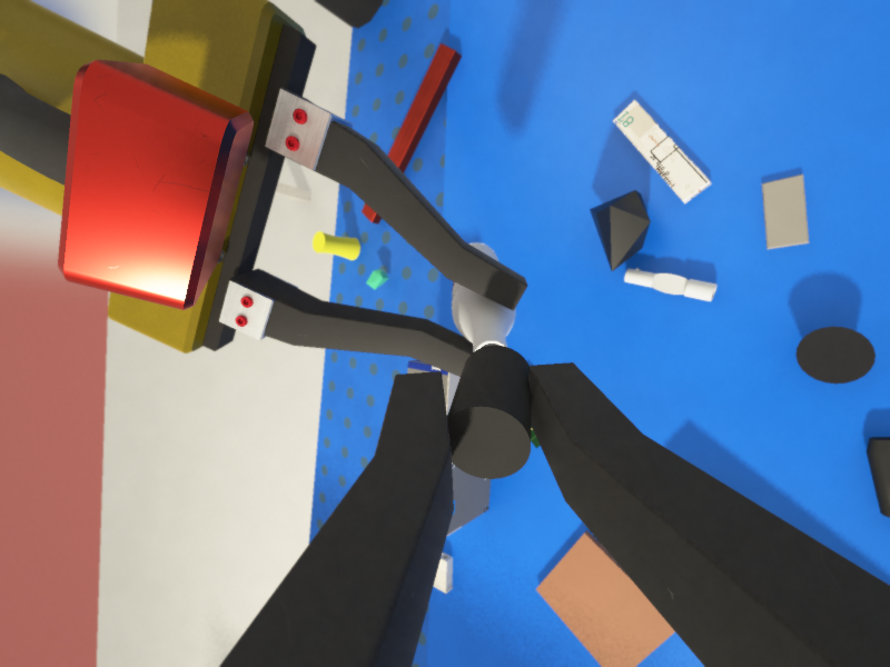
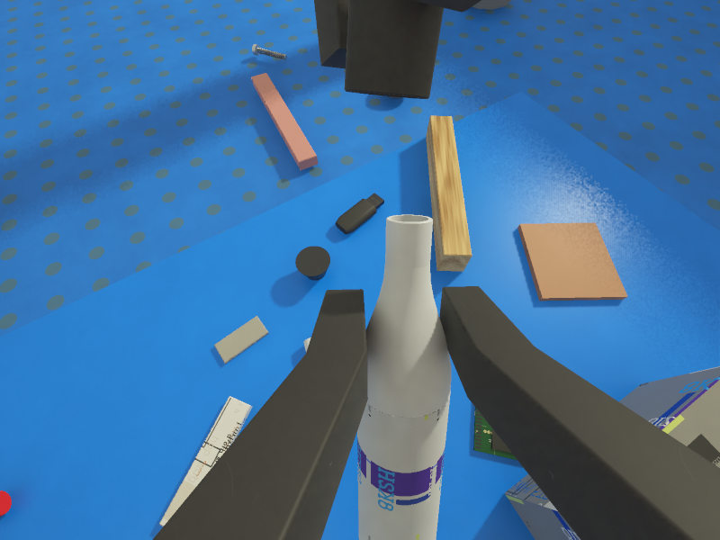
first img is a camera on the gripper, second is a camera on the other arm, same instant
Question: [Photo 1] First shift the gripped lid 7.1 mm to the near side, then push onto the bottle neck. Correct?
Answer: Not yet. That move goes the wrong way. Tilt the gripped lid's tail end 9.8 degrees right, pivoting on its leading end. Move the gripped lid 7.1 mm to the far side. Then push it straight on.
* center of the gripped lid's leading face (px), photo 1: (496, 375)
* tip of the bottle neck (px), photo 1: (491, 356)
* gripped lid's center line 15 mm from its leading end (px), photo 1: (490, 411)
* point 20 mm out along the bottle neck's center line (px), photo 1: (497, 390)
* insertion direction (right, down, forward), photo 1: [0.03, -0.39, 0.92]
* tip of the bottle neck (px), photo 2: (409, 218)
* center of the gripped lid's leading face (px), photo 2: (386, 95)
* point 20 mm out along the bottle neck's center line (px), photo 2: (413, 123)
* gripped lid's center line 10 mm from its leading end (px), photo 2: (393, 32)
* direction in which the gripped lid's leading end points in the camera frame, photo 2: [-0.08, 0.88, 0.46]
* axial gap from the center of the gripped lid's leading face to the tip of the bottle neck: 24.7 mm
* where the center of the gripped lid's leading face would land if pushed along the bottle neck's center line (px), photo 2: (384, 221)
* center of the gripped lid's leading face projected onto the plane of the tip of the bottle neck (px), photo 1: (489, 335)
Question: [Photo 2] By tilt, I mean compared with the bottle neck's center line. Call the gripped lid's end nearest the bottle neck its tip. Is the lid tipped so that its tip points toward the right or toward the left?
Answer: Its tip points toward the left.
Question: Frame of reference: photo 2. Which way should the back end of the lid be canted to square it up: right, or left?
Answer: It should be canted left.
